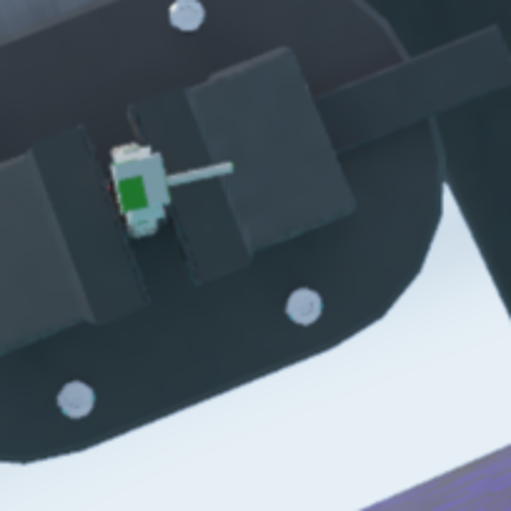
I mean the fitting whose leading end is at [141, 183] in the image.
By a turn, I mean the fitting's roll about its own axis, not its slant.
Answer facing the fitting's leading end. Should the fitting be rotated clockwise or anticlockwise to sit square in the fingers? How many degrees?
9° anticlockwise
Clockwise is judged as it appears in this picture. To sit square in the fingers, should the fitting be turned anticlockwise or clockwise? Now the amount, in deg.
9° anticlockwise
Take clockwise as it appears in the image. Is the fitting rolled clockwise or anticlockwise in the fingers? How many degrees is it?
9° clockwise
